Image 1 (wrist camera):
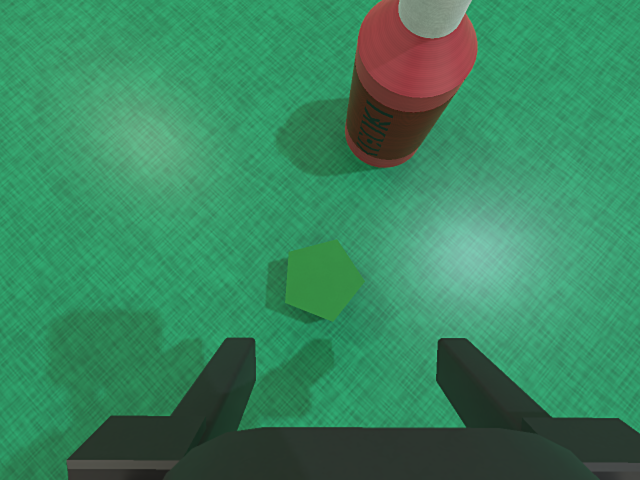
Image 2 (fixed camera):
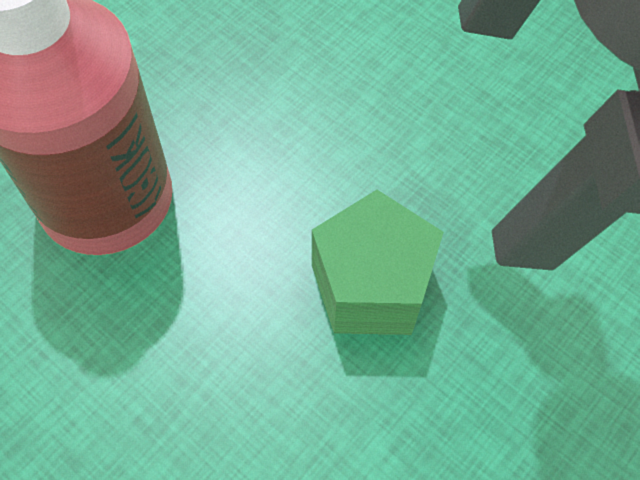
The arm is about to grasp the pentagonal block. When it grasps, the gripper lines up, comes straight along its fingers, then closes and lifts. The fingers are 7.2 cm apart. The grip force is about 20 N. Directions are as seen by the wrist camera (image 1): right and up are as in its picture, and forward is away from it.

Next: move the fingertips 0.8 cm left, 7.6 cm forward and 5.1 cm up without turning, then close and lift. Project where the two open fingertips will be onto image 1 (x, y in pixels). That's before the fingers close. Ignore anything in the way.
[267, 234] and [380, 235]

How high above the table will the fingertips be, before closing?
2.9 cm

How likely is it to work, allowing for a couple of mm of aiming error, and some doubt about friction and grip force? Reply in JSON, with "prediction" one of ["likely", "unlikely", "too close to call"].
{"prediction": "too close to call"}

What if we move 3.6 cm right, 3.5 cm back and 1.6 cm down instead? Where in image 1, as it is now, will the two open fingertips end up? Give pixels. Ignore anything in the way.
[354, 455] and [599, 456]

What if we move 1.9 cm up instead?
[256, 312] and [435, 312]
